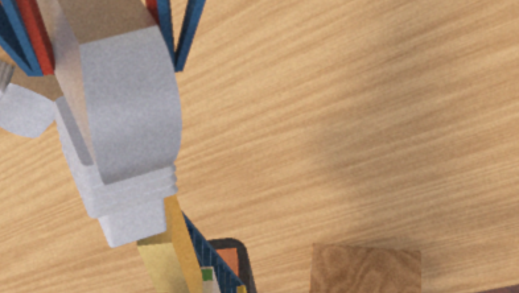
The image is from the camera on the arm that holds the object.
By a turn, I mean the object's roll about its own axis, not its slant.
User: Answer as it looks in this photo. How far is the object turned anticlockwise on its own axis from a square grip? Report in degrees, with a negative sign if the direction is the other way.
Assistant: 22
